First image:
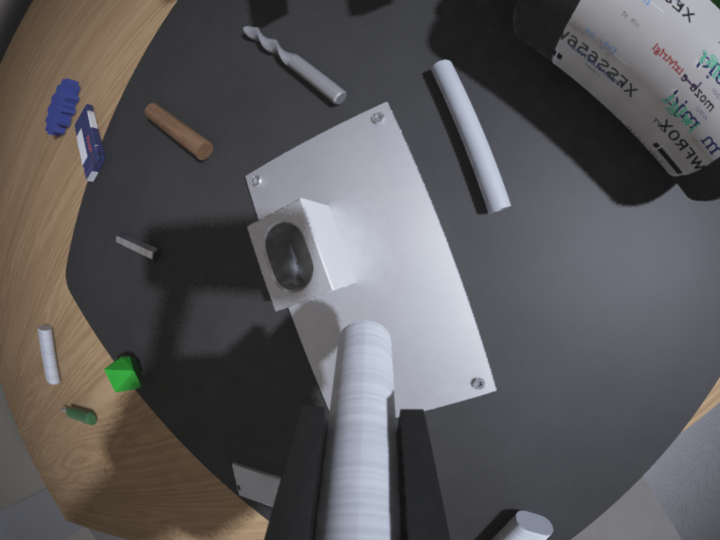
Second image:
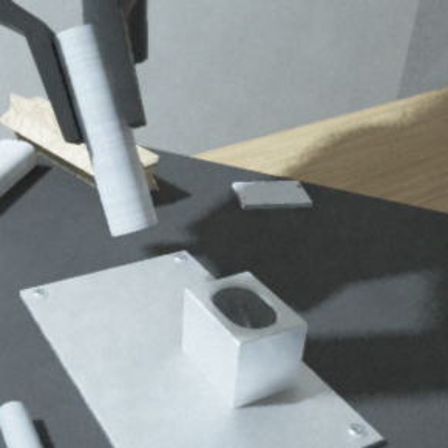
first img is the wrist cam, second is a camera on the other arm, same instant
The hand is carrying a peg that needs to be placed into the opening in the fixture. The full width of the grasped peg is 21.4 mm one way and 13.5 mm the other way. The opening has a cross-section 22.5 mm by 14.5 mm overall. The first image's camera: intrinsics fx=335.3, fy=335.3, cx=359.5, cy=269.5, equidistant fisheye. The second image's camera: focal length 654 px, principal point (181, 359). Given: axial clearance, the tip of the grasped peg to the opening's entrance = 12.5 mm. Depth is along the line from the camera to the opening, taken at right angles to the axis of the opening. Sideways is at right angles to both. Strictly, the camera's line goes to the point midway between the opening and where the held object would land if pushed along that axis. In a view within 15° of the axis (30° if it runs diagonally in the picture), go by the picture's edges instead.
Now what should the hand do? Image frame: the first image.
Tilt the peg's back end 27.8° toward the top of the picture and 4.4° away from the viewer, pivoting on its leading end. Turn it 26.2° anticlockwise, as seen from its back end. Move the peg 34.0 mm toward the top of the picture and 18.1 mm away from the viewer. Then slide it straight in.
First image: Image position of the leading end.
(364, 352)
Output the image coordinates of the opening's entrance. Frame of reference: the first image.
(286, 256)
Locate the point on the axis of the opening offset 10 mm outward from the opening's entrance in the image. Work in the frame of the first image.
(269, 257)
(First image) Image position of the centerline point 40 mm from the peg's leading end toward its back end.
(359, 495)
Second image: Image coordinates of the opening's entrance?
(244, 304)
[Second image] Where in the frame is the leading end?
(135, 228)
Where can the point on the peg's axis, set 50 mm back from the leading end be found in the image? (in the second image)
(84, 52)
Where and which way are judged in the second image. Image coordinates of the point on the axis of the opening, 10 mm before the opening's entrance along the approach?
(247, 275)
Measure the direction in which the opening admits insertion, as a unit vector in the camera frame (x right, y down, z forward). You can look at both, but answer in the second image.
[-0.03, 0.78, 0.63]
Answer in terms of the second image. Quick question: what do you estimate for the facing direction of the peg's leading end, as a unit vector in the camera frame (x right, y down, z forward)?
[0.26, 0.93, 0.27]
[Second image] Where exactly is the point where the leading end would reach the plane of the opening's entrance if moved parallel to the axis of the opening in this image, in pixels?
(135, 264)
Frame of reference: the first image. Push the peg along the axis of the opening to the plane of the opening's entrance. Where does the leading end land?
(376, 340)
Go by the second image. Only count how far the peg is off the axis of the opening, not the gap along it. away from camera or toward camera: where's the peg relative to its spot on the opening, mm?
away from camera, 20.1 mm
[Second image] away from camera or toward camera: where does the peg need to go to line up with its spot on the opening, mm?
toward camera, 20.1 mm
